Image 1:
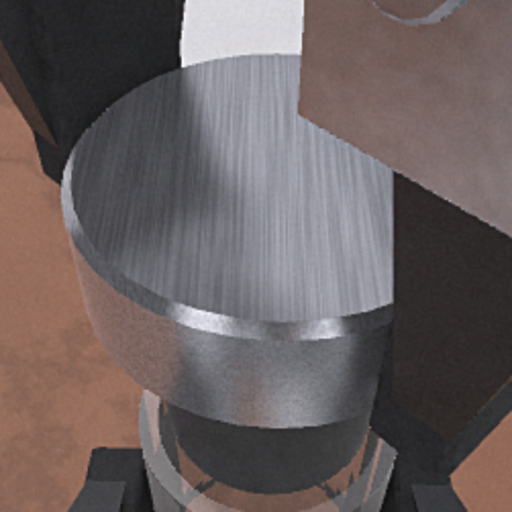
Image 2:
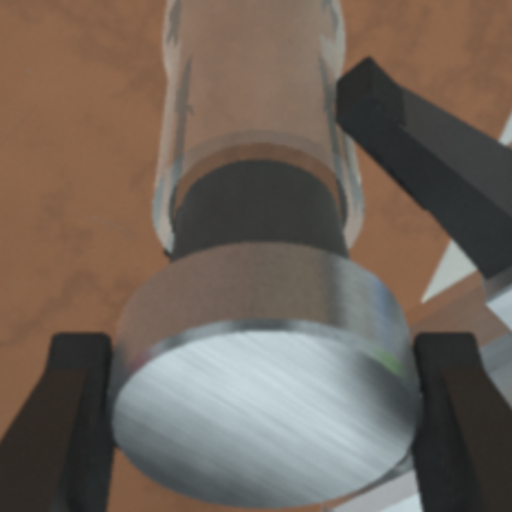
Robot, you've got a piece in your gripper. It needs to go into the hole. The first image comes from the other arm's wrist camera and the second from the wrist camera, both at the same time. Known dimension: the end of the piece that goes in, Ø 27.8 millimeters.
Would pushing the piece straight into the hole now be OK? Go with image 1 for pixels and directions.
Yes. It's lined up and straight, so guide it straight in.
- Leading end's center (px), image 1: (269, 404)
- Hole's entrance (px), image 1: (269, 411)
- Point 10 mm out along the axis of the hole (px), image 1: (271, 364)
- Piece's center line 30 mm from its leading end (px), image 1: (276, 229)
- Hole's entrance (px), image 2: (257, 215)
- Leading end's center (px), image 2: (258, 222)
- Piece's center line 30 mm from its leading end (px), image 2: (262, 377)
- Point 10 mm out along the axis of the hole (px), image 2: (259, 259)
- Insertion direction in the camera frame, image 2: [0.01, -0.64, 0.77]
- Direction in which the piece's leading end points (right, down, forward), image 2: [0.01, -0.64, 0.77]
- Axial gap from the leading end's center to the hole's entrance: 1.7 mm
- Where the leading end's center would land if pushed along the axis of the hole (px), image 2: (257, 215)
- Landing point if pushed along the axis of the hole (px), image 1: (269, 411)
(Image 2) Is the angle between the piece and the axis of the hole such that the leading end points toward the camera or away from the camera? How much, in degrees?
0 degrees
